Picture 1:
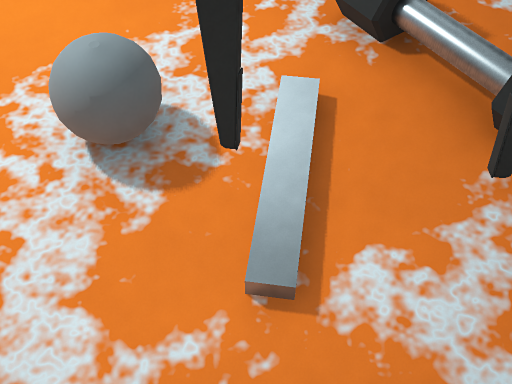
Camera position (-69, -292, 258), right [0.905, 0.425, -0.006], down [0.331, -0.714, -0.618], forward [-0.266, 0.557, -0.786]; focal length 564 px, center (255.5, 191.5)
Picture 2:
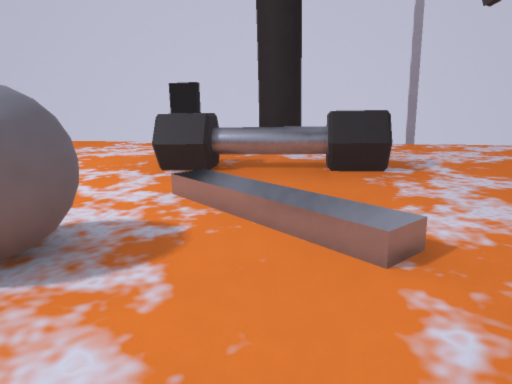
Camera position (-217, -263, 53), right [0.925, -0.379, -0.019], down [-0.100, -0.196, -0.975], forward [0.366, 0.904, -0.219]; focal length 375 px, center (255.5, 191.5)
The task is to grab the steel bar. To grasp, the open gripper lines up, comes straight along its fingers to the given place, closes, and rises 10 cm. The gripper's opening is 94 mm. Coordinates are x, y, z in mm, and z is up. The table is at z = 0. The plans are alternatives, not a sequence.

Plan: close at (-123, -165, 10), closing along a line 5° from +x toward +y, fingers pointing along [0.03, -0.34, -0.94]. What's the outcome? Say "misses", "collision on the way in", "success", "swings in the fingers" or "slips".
swings in the fingers

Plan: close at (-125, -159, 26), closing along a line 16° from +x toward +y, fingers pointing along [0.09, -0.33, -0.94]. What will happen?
The fingers miss it, and close on air.

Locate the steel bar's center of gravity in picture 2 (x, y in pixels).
(264, 202)
